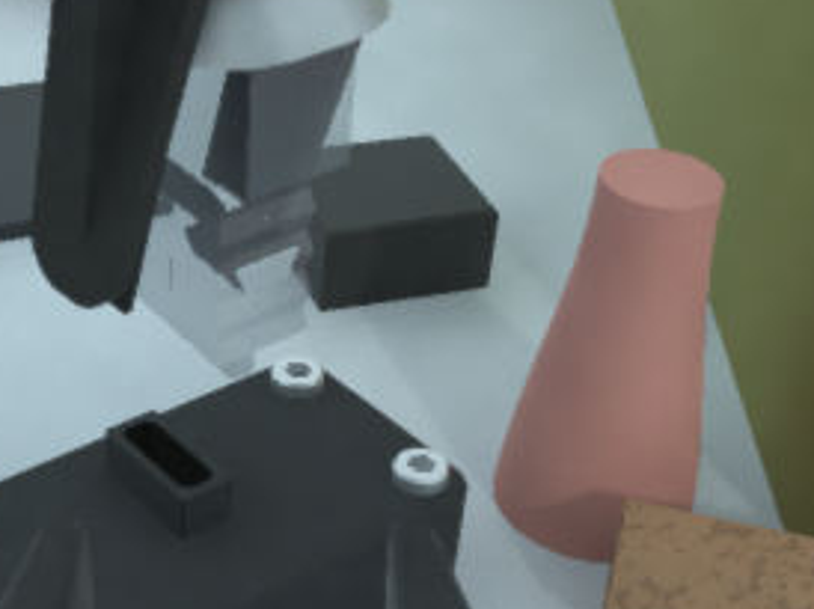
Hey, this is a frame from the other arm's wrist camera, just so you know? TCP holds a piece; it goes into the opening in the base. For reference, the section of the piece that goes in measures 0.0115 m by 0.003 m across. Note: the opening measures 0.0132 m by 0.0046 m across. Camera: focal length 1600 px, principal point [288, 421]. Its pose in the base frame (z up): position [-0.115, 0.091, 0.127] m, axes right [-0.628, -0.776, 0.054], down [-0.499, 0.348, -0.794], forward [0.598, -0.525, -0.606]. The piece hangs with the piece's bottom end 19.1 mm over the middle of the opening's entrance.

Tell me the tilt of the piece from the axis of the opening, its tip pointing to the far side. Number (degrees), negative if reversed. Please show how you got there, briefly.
Tip at [212, 348]
30 mm back along its center line: [215, 91]
If it were straight, that would be at [220, 81]
The difference has a component of 8.8 px to the near side
At about 4.8 px/mm, that's 8.8 / 4.8 = 1.8 mm
Its back end leans asin(1.8 / 30) = 3° that way, so its tip points to the far side
So: 3
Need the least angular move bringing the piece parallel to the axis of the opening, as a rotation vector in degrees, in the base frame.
[3, 2, 0]
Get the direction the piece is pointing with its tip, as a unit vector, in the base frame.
[0.04, -0.05, -1.00]
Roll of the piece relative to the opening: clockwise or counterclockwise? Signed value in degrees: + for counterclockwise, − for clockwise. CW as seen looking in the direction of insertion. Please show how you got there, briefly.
Across its tip, its midline runs from [200, 353] to [223, 343]
Matched to the opening, that would run from [201, 353] to [223, 343]
So it's rolled about 1° clockwise
So: -1
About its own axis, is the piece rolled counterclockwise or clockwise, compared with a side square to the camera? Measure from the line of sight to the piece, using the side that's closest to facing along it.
counterclockwise
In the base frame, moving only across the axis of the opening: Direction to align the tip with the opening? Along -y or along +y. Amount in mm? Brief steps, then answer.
Move right ≈ -4.6 mm, along [-0.60, -0.80, 0.00]
Move to the far side ≈ 6.3 mm, along [0.80, -0.60, 0.00]
y: -4.6 × -0.8 + 6.3 × -0.6 = -0.1 mm
So: 0.1 mm -y
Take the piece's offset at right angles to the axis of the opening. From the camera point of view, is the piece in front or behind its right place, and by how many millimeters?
In front, 6.3 mm
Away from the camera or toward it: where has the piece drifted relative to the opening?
Toward it
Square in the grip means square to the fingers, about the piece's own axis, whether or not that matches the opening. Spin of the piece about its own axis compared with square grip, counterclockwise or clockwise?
clockwise
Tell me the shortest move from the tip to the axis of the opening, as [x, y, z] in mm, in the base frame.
[7.8, -0.1, 0.0]
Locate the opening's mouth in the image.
[167, 453]
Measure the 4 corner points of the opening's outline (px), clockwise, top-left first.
[118, 431], [150, 418], [218, 476], [185, 491]
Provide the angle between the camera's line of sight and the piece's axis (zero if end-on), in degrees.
52
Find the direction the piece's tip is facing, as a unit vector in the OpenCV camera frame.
[-0.04, 0.76, 0.65]
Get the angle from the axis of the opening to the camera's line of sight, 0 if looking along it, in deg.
51
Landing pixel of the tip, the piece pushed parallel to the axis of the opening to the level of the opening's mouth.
[207, 490]
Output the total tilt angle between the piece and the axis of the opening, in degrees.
4
